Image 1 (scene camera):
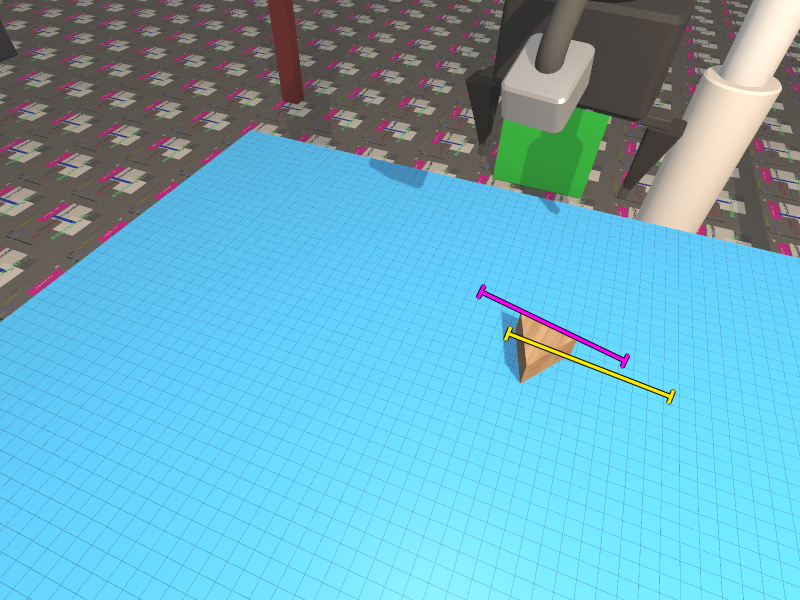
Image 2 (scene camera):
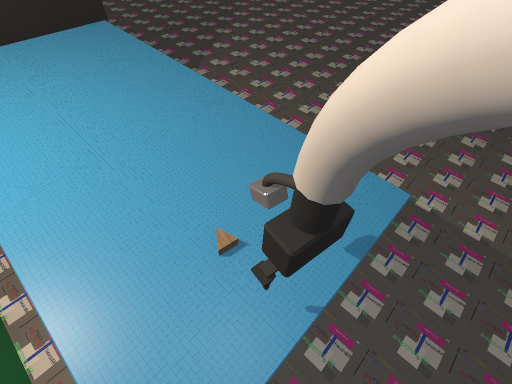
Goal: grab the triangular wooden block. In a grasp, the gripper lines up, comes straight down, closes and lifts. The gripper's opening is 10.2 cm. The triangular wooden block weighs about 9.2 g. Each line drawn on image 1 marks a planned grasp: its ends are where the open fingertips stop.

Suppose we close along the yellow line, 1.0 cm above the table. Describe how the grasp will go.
It's held firmly, and lifts cleanly.
